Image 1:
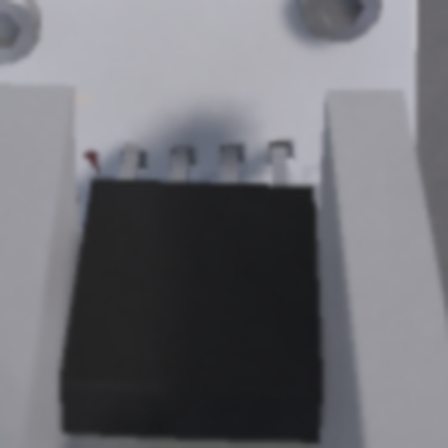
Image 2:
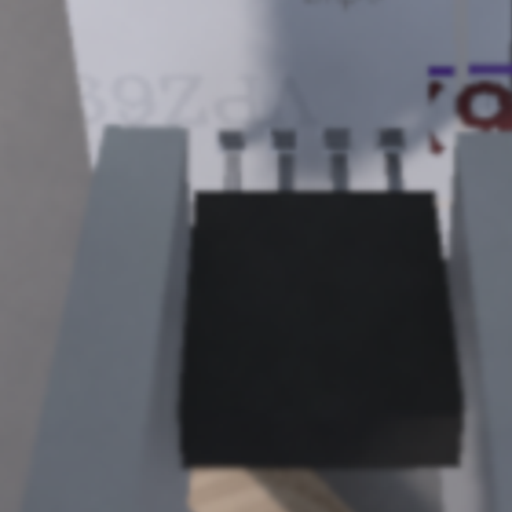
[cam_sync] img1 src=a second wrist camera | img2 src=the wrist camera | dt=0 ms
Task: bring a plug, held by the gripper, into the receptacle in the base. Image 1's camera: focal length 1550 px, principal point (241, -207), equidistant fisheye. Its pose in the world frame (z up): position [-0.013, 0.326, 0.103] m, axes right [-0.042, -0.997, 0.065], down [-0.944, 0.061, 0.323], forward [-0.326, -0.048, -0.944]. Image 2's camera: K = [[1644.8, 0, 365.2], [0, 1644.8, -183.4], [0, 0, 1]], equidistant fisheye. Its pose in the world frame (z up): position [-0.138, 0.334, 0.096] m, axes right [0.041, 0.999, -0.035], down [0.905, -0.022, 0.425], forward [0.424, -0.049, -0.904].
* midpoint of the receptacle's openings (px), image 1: (208, 157)
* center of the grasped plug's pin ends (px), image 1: (206, 150)
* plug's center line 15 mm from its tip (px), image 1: (198, 284)
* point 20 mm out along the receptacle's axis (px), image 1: (223, 329)
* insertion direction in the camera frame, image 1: [-0.07, -0.32, 0.94]
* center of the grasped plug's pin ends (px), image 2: (312, 158)
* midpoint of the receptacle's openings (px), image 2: (310, 141)
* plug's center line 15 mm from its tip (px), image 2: (317, 301)
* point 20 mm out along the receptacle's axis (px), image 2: (287, 349)
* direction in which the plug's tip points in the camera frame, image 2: [-0.04, -0.38, 0.92]
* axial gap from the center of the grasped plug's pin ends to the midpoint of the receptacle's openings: 0.6 mm
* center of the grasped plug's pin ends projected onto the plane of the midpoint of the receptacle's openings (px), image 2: (313, 152)
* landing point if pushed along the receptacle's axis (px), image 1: (205, 146)
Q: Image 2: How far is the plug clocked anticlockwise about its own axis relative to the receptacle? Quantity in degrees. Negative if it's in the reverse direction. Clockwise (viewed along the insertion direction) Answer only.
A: -4
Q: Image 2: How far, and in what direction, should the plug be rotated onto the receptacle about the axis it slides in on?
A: 4 degrees counterclockwise
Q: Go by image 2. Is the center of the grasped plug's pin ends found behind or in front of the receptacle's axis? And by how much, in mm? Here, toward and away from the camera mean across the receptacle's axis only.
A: 0.9 mm behind
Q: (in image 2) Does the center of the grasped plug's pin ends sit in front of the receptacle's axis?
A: no
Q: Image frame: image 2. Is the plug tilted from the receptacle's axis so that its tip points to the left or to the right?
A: left
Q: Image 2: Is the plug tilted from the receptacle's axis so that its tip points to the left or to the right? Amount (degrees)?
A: 4° left
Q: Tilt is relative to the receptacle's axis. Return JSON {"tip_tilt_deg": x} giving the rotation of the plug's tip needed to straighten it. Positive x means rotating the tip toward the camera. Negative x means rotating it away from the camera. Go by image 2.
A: {"tip_tilt_deg": 3}
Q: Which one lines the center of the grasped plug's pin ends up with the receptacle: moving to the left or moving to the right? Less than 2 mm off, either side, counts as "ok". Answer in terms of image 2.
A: ok
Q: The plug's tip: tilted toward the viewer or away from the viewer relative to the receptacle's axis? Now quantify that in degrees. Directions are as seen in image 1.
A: 2° toward
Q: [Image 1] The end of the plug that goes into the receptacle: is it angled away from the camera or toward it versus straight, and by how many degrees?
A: Toward the camera, 2°
